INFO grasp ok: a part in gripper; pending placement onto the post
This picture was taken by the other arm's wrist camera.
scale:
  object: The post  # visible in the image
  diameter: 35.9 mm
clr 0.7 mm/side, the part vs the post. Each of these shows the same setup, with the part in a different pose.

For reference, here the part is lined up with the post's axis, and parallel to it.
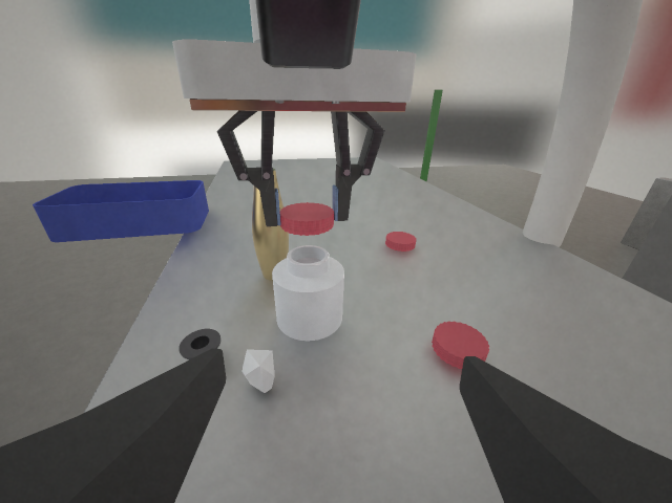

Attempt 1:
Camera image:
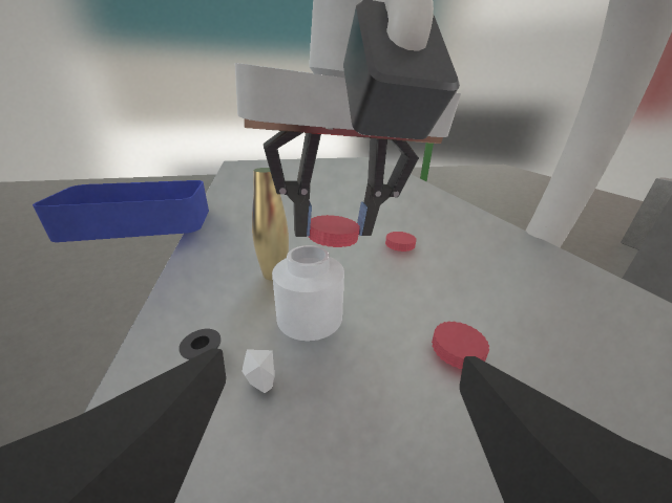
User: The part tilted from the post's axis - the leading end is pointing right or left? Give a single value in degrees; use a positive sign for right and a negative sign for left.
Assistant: -5
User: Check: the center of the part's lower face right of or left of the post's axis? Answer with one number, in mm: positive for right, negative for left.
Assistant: +20.8
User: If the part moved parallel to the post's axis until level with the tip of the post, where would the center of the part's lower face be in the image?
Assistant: (332, 251)
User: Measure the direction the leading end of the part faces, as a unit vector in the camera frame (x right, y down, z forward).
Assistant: [-0.10, 0.89, 0.44]

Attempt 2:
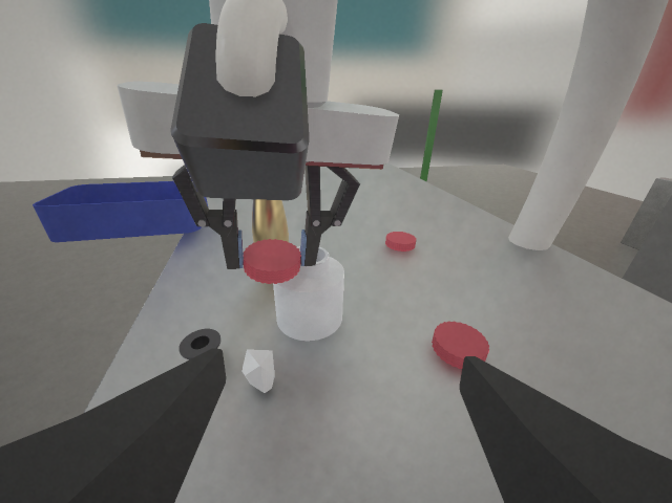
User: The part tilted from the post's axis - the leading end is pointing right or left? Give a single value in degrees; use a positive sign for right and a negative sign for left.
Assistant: -5
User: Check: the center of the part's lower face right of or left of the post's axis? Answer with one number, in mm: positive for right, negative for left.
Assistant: -28.8
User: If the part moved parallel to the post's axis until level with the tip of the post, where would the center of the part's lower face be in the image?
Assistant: (272, 269)
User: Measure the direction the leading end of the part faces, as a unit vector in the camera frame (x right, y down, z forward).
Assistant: [-0.12, 0.83, 0.54]

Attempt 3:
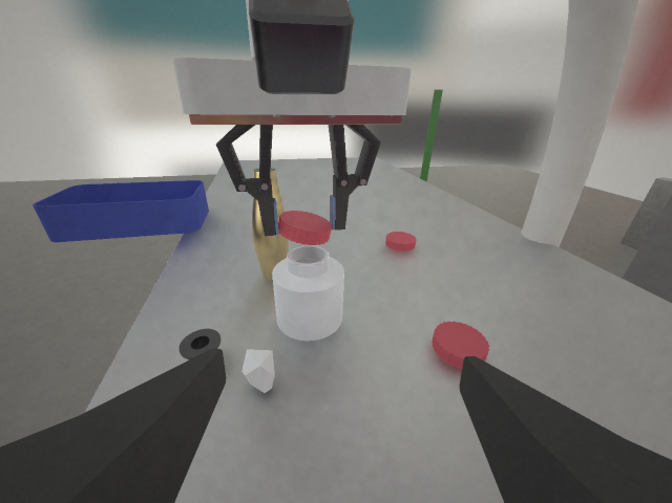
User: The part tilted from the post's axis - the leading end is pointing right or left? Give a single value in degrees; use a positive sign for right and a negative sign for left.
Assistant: -13
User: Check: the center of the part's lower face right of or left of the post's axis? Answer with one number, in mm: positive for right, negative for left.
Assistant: -3.1
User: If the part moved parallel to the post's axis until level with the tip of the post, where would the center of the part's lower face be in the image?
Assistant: (304, 254)
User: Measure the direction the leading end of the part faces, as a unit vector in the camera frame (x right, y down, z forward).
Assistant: [-0.23, 0.88, 0.42]

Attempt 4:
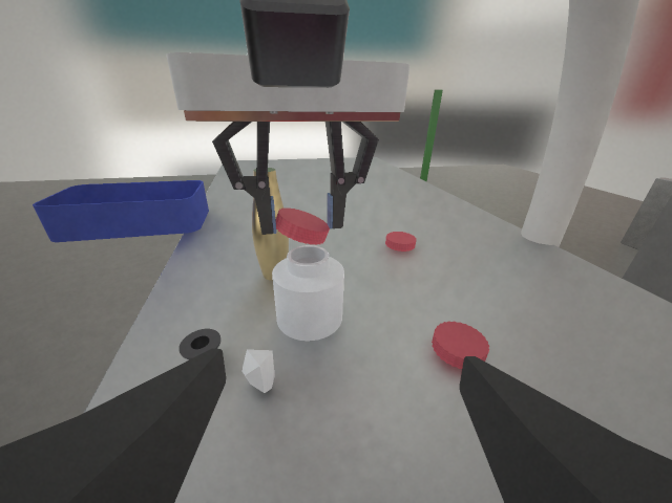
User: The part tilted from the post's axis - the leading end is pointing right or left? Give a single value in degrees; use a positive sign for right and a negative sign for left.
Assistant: -20
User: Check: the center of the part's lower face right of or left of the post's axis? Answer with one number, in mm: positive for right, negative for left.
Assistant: -5.9
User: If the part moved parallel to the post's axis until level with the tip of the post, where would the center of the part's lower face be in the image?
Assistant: (301, 255)
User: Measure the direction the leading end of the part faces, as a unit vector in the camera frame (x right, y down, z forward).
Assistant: [-0.35, 0.86, 0.36]

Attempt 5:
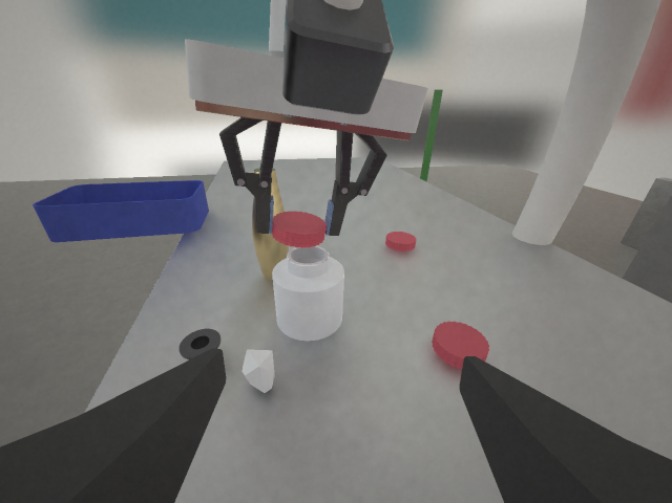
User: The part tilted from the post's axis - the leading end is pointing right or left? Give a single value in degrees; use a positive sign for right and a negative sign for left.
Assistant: -8
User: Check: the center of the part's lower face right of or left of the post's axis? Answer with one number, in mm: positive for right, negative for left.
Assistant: -7.4
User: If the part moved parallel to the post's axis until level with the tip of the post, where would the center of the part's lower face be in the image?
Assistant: (299, 256)
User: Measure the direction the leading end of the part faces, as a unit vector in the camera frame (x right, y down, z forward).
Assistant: [-0.16, 0.86, 0.49]
